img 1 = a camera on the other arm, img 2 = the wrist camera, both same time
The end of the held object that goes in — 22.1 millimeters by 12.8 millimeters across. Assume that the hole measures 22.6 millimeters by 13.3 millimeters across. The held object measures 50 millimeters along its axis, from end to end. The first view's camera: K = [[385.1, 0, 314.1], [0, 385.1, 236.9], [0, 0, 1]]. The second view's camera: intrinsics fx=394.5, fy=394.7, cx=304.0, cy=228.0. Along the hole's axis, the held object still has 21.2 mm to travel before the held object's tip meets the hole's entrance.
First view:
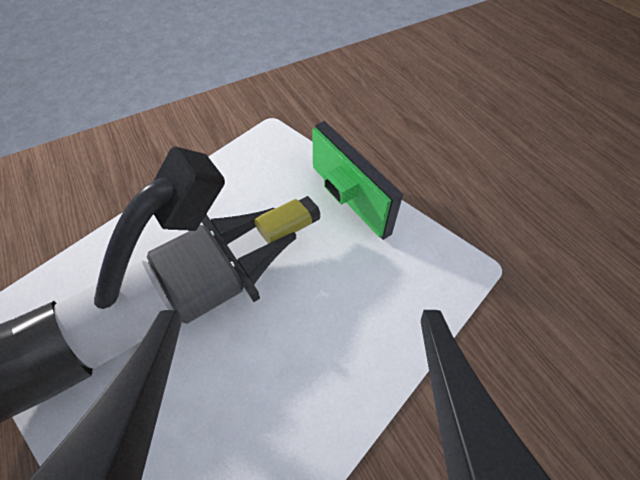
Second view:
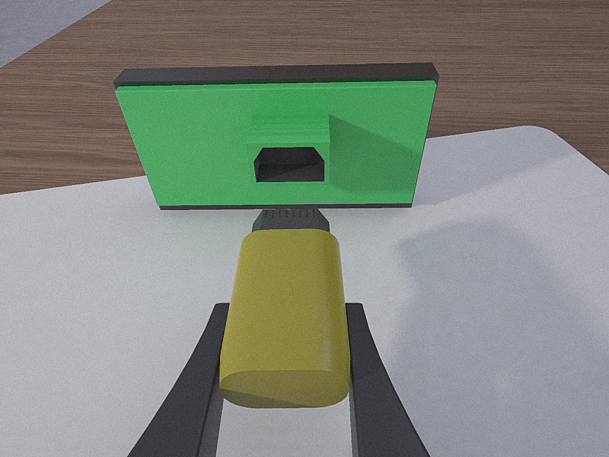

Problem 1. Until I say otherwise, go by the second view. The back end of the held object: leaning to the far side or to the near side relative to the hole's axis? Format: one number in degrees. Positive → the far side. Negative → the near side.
-4
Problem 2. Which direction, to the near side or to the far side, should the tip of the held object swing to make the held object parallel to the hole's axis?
Near side
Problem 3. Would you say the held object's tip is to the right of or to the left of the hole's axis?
Right
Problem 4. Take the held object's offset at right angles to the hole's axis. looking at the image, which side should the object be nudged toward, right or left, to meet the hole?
left
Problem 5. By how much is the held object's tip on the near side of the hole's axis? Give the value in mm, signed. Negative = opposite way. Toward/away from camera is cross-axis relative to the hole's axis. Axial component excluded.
-6.5
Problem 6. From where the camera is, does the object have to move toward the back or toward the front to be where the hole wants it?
front
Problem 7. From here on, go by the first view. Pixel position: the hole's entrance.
(332, 189)
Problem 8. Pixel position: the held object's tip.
(313, 206)
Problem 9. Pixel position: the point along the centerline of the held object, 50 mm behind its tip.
(262, 232)
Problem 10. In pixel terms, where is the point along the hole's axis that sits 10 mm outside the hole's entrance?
(323, 194)
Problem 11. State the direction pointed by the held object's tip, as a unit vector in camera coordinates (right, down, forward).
[0.81, -0.45, 0.37]
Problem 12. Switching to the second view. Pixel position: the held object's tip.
(291, 225)
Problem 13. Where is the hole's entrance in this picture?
(289, 165)
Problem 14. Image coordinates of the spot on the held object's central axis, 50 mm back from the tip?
(284, 390)
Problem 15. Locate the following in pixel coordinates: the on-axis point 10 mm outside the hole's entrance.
(287, 184)
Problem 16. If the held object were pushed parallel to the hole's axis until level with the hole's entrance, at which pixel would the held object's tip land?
(293, 181)
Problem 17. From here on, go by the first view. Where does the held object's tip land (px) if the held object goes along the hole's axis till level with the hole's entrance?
(333, 195)
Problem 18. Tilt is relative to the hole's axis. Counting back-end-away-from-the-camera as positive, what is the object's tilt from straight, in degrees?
-3 degrees
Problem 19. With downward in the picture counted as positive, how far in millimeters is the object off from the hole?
+4.7 mm
